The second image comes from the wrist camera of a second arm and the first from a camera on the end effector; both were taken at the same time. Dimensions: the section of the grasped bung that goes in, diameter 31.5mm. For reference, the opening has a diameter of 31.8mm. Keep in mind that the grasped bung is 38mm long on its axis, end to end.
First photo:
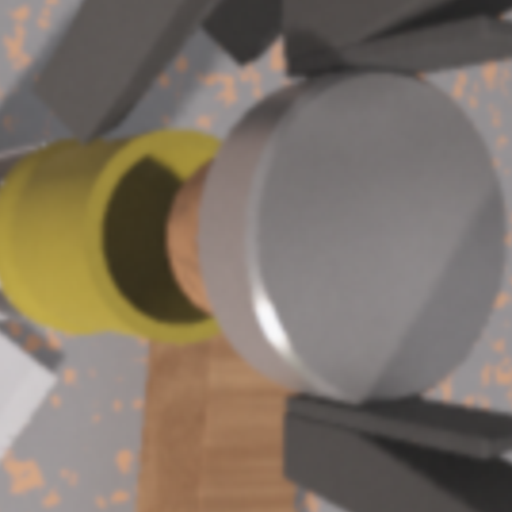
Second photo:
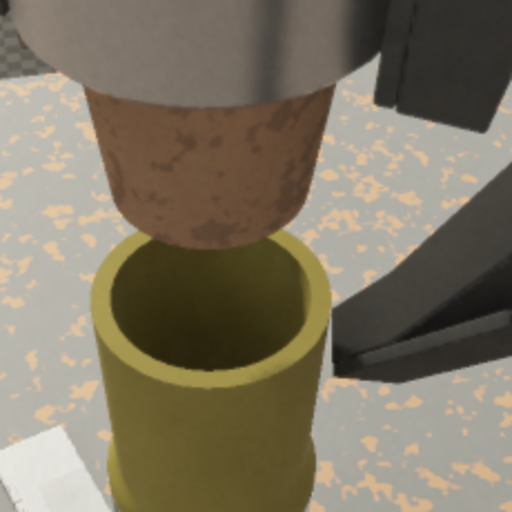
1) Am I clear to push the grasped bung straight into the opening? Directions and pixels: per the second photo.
Yes. It's lined up and straight, so guide it straight in.
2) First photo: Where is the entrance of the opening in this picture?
(183, 236)
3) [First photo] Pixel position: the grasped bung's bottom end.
(243, 236)
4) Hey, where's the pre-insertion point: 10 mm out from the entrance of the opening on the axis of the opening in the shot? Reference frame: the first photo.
(210, 236)
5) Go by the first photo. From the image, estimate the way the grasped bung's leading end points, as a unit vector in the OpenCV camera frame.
[-0.41, 0.00, 0.91]
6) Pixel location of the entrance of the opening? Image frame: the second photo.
(210, 293)
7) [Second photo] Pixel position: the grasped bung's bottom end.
(209, 179)
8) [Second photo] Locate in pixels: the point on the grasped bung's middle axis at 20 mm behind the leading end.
(209, 30)
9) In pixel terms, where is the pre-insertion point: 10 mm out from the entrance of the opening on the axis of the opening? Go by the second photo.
(210, 243)
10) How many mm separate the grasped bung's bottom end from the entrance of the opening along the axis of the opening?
20.8 mm
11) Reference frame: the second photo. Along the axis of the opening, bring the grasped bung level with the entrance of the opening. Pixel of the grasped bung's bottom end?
(210, 293)
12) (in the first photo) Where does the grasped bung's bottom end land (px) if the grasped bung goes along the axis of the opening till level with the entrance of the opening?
(183, 236)
